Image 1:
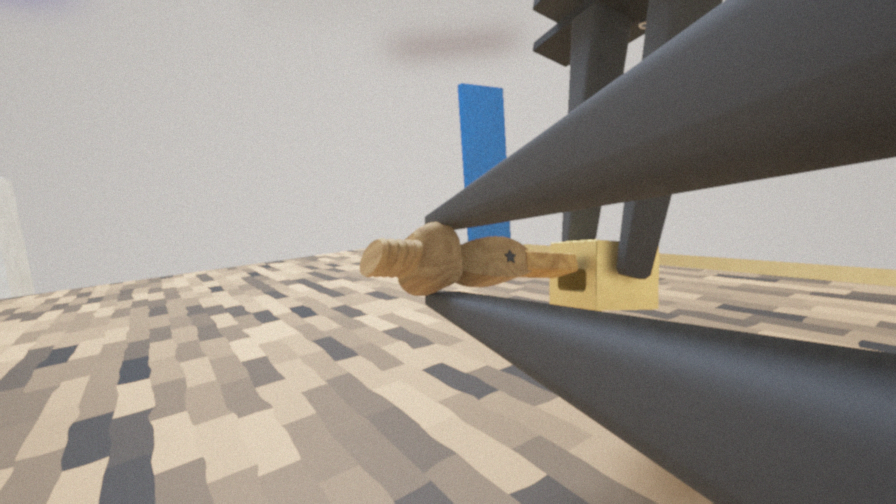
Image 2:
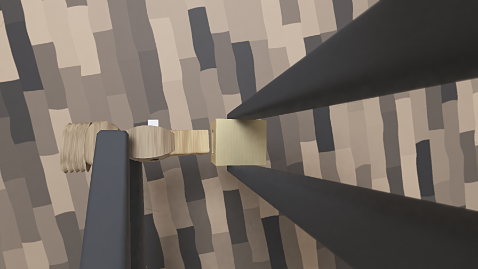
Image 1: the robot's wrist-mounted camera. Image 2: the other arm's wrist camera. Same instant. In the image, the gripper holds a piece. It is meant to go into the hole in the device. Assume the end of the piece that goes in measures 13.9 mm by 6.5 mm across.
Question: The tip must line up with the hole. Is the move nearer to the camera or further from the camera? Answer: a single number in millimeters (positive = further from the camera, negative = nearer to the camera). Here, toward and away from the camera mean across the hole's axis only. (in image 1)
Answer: 0

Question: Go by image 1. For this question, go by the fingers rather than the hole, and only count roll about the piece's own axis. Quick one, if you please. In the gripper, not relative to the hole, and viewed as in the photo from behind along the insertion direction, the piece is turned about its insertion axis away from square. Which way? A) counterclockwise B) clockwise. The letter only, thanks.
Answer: A

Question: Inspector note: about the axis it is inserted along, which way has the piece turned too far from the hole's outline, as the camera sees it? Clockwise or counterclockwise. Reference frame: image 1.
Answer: counterclockwise

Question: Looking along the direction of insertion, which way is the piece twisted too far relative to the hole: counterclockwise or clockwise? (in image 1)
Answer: counterclockwise

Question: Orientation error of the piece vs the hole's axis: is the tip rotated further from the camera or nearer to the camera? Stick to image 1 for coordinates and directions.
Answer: Further

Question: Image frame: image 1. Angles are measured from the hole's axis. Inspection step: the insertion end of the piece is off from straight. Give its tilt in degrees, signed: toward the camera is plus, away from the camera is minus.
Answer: -3°
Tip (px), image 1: (564, 266)
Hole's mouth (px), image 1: (571, 279)
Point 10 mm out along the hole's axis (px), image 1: (548, 279)
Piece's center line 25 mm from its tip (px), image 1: (506, 263)
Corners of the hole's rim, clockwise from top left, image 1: (557, 268), (586, 268), (586, 292), (557, 290)
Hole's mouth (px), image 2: (212, 142)
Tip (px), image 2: (208, 142)
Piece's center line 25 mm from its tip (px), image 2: (163, 143)
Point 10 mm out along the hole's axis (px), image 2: (195, 142)
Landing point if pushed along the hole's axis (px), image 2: (213, 142)
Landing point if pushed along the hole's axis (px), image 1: (571, 266)
